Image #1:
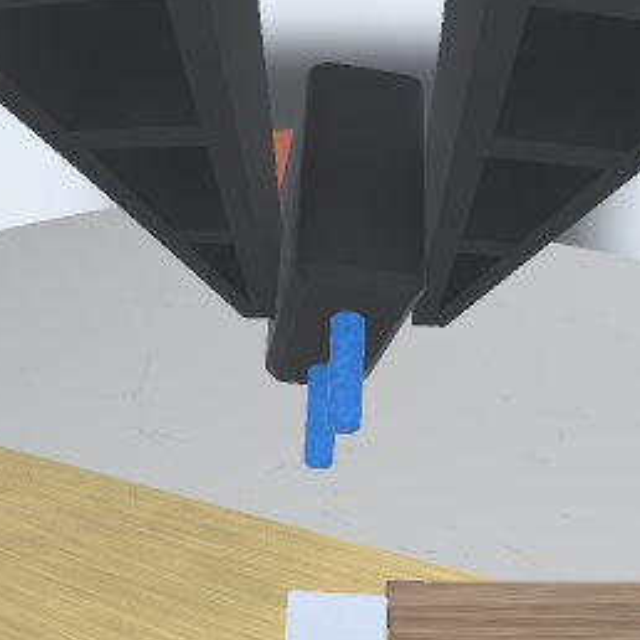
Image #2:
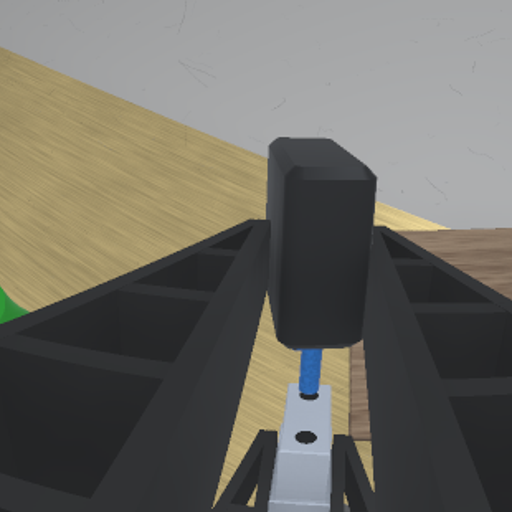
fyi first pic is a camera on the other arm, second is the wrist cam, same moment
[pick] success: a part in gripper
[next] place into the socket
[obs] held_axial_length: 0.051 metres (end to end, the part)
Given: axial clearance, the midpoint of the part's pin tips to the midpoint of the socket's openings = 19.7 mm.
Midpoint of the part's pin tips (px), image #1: (329, 449)
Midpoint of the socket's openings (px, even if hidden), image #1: (337, 603)
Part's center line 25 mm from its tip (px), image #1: (338, 281)
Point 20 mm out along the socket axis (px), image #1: (345, 463)
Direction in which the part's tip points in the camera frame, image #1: [-0.07, 0.98, -0.21]
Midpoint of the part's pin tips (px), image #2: (302, 367)
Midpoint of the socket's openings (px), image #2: (307, 415)
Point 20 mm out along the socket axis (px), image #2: (313, 350)
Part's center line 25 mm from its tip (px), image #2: (309, 268)
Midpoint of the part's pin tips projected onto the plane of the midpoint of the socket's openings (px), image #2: (297, 433)
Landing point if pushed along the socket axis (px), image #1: (321, 597)
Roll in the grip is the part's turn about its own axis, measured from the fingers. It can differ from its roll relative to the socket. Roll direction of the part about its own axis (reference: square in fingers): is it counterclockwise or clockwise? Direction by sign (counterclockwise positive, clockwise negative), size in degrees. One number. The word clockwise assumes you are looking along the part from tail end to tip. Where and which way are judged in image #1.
10
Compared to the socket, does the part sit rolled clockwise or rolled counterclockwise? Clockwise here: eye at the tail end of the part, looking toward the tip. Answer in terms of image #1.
Counterclockwise
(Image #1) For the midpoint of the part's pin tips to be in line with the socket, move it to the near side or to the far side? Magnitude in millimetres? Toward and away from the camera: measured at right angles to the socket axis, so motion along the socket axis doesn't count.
8.1 mm to the far side
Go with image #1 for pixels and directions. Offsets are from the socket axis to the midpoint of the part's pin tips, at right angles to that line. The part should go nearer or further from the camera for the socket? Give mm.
Further, 8.1 mm.
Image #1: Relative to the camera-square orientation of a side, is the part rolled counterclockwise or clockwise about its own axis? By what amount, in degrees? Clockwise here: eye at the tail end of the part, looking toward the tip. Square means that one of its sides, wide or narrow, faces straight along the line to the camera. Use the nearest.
9 deg counterclockwise
